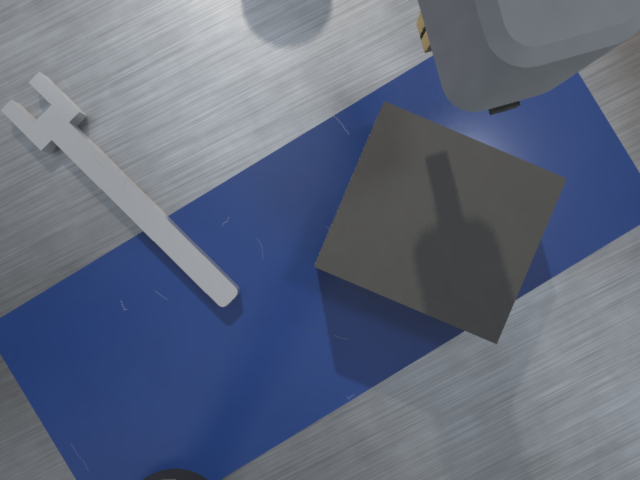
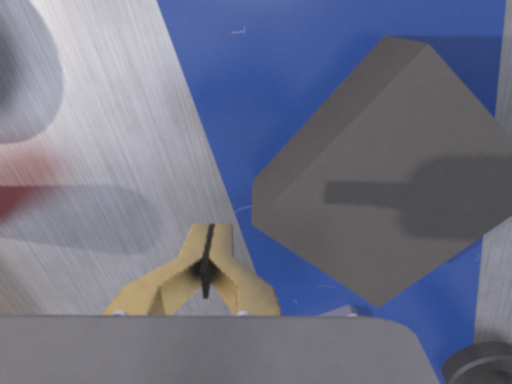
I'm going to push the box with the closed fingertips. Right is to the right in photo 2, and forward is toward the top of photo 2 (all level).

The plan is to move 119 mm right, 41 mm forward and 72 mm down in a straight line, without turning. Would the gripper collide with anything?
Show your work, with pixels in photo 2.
Path of the gripper's tip: (213, 236) to (416, 111)
Height above the table: 111 mm to 39 mm
After 100 mm, a finger hits the box at (367, 131).
Answer: Yes
